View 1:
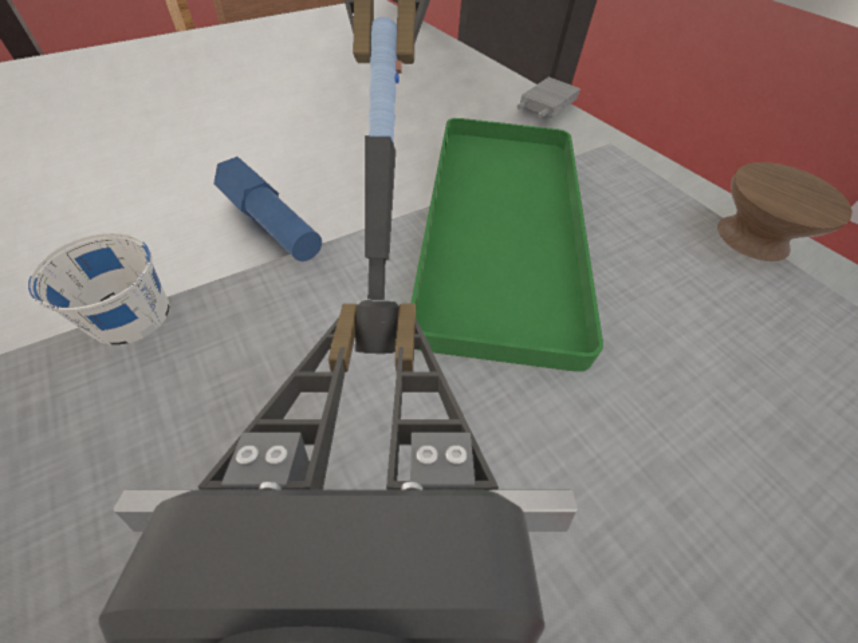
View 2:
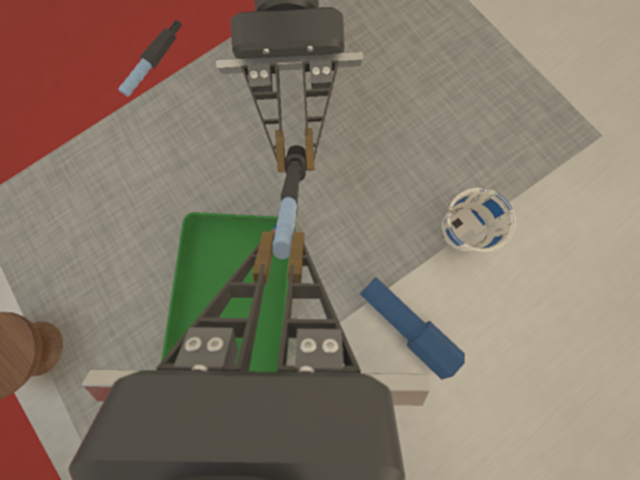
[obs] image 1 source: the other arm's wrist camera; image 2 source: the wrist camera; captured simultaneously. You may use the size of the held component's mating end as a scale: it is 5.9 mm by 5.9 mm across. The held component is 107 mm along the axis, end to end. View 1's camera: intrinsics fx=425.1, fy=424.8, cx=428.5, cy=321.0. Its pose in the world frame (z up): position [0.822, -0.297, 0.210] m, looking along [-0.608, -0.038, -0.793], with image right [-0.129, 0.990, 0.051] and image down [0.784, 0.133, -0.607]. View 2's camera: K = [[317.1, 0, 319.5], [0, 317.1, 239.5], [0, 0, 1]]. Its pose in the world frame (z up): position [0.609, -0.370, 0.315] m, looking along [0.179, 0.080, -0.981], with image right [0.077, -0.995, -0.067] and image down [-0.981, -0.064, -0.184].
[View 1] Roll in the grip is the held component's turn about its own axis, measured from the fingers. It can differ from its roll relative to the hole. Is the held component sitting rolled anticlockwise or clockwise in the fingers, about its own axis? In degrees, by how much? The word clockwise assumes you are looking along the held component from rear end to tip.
Can't tell exactly from this view: somewhere between 16° clockwise and 18° anticlockwise. A closer look or another angle would help.

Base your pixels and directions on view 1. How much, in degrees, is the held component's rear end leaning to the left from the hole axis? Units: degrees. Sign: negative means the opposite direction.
0

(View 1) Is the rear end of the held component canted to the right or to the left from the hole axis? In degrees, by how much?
0°

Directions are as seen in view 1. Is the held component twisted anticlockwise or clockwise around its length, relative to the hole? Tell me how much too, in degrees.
Hard to tell from this view: somewhere between 28° clockwise and 6° anticlockwise. I'd look again from closer, or from another side.
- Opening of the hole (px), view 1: [375, 301]
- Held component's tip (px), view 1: [376, 299]
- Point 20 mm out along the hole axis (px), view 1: [377, 251]
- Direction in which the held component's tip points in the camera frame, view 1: [-0.04, 1.00, 0.06]
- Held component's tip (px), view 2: [295, 164]
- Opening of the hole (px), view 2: [295, 164]
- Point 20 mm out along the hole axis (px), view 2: [293, 175]
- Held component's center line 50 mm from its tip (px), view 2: [290, 196]
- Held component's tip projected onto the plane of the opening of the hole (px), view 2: [295, 164]
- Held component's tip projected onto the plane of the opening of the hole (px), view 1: [376, 301]
